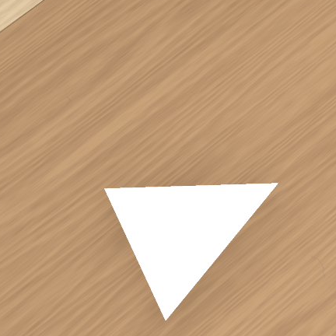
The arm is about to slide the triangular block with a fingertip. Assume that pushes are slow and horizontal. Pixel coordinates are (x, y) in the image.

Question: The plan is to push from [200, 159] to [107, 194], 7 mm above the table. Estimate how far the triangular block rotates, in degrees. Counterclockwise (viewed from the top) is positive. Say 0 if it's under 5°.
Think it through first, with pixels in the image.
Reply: In the image, it goes mostly left.
The center of mass is at [183, 230].
The push's line passes above the center of mass.
Pushing left, above the center of mass, turns it counterclockwise.
Answer: 11
